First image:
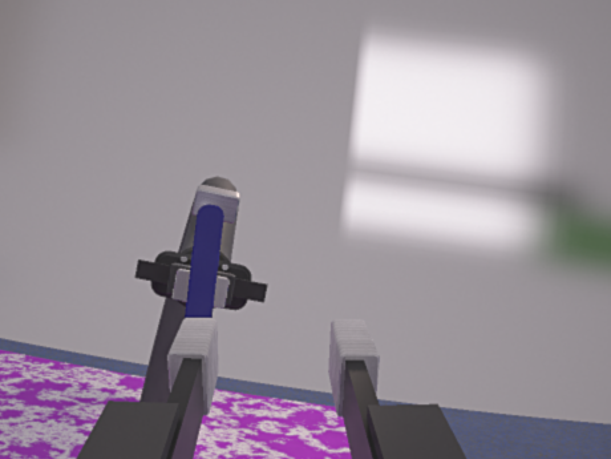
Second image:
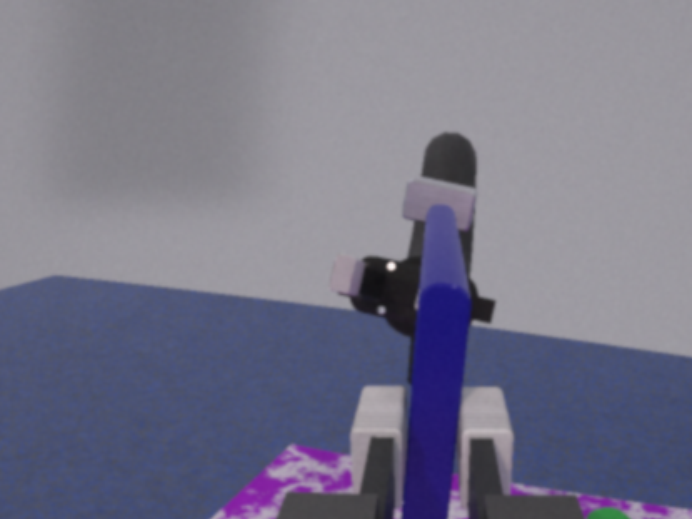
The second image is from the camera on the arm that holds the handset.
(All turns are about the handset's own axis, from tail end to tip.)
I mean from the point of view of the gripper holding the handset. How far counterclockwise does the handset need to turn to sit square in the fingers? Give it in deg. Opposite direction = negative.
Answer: +4

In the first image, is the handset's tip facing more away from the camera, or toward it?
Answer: Toward

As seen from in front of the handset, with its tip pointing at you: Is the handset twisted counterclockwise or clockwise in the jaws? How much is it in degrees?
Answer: 4° counterclockwise

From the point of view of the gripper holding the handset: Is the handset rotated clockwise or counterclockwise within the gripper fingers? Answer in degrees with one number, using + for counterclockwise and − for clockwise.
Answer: -4
